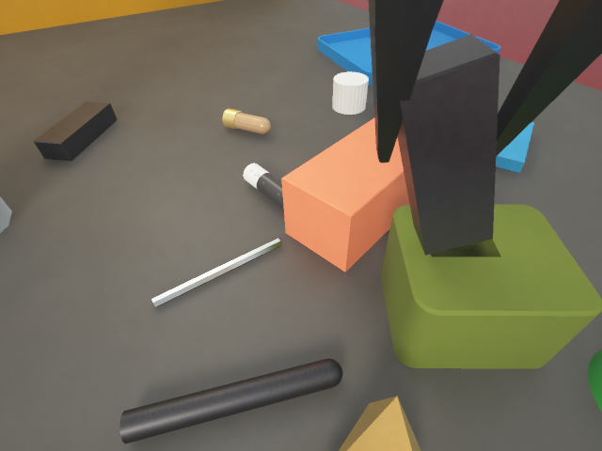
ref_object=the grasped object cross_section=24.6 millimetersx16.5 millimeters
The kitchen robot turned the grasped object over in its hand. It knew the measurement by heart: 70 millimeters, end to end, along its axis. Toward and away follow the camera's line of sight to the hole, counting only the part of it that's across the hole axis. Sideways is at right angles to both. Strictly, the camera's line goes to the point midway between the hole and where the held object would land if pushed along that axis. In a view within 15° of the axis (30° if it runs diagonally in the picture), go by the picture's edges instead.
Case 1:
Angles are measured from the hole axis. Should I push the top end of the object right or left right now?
Right
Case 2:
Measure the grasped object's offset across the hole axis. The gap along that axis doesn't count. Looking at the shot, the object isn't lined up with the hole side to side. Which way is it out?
Left
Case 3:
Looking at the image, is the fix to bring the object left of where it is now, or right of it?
The fix is to bring it right.
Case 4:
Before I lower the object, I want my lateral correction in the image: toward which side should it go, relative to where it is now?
The right.
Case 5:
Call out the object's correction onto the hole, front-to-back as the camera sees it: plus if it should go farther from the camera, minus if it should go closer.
+9.0 mm
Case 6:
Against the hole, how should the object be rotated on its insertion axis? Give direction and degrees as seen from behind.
Clockwise 3°
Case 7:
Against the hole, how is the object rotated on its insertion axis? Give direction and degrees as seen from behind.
Anticlockwise 3°
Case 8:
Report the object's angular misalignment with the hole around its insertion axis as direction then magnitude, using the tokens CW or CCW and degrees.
CCW 3
